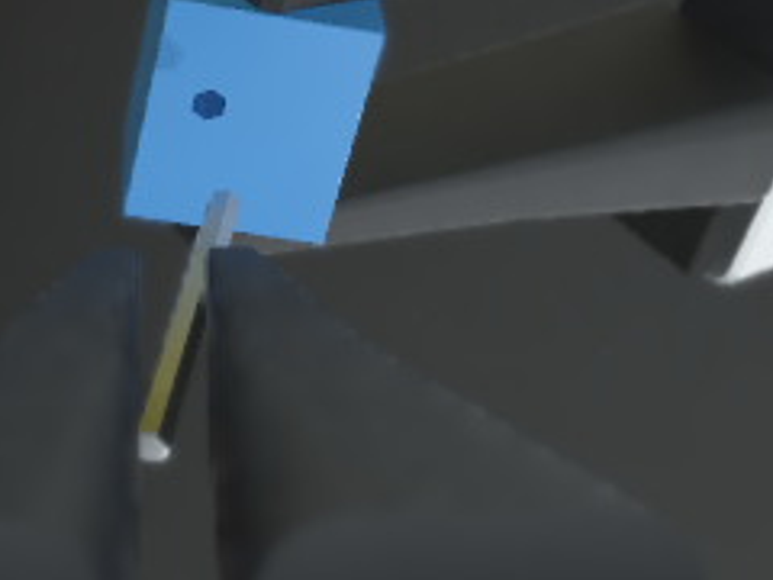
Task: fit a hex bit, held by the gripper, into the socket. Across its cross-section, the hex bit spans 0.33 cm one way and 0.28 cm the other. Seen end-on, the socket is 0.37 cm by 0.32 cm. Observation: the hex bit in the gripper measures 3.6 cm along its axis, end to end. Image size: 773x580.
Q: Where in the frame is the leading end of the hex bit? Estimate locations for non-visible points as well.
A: [224, 202]
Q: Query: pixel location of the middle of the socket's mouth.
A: [208, 104]
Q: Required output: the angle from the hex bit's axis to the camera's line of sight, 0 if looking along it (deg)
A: 34 deg
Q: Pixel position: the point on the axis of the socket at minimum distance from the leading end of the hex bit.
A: [212, 180]
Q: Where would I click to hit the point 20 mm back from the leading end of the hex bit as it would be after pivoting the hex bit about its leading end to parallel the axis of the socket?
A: [232, 336]
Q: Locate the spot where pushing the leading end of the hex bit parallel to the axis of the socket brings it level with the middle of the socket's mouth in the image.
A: [220, 126]
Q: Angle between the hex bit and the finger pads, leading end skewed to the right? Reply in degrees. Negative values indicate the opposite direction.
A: +11
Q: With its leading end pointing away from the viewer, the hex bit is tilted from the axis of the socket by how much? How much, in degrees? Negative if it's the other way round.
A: +3
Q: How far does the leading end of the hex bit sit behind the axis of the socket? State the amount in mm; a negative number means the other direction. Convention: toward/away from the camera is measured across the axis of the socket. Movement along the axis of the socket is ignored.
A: +2.6
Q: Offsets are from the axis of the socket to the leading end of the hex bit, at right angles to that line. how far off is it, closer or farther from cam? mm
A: farther, 2.6 mm
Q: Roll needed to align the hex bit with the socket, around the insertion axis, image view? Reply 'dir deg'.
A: ccw 12
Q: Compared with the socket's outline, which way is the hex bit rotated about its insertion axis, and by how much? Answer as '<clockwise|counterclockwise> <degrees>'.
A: clockwise 12
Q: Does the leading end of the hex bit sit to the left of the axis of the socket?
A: no
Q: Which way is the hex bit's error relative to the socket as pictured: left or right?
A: Right
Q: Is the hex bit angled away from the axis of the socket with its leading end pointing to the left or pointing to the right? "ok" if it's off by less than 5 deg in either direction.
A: right
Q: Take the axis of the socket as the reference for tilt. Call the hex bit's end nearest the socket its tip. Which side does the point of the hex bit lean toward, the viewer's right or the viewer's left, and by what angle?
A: The viewer's right, 11°
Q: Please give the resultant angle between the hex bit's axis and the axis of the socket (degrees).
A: 12 deg
